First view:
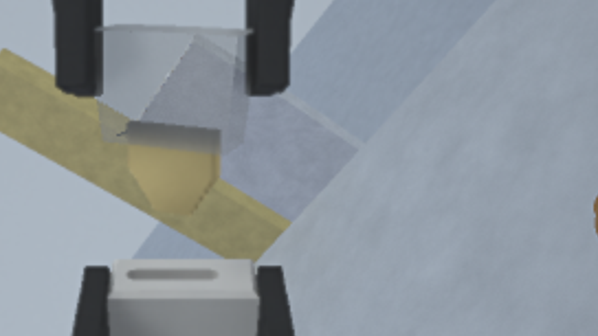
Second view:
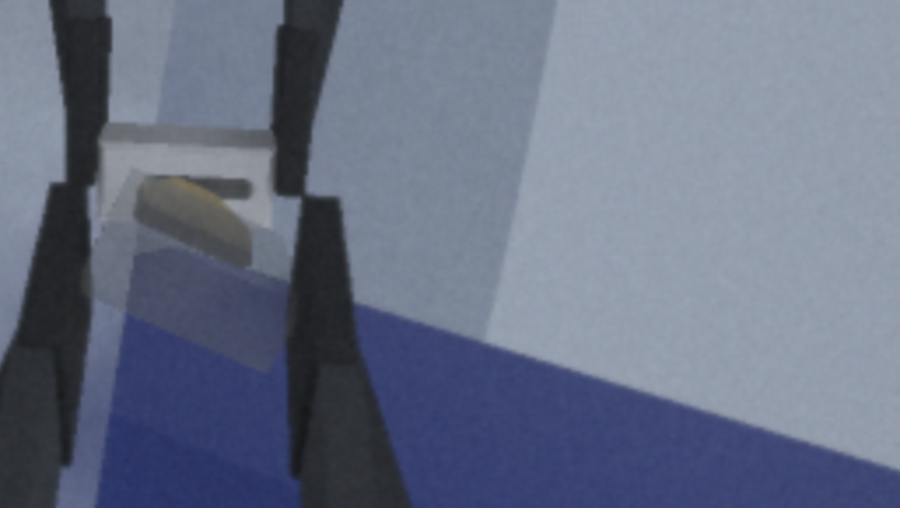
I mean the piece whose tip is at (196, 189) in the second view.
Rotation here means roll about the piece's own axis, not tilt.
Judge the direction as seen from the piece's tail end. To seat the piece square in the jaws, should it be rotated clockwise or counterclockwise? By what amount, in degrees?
Counterclockwise, 24 deg
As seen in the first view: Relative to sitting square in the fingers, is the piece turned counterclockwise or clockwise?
Clockwise
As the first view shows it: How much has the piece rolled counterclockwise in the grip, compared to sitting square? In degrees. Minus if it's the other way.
-24
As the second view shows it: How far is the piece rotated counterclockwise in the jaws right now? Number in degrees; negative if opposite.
-24
